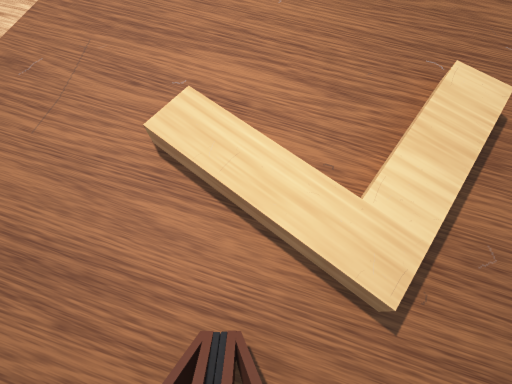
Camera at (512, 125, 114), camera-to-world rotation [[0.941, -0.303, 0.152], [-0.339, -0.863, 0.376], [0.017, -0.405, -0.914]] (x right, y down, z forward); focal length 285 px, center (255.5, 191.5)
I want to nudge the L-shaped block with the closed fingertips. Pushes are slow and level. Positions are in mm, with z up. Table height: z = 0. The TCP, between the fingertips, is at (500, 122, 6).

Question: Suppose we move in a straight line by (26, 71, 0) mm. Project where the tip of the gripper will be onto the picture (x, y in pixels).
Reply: (229, 146)

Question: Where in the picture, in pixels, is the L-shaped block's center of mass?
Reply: (348, 168)

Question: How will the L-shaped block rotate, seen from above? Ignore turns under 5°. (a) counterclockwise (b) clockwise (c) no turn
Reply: b
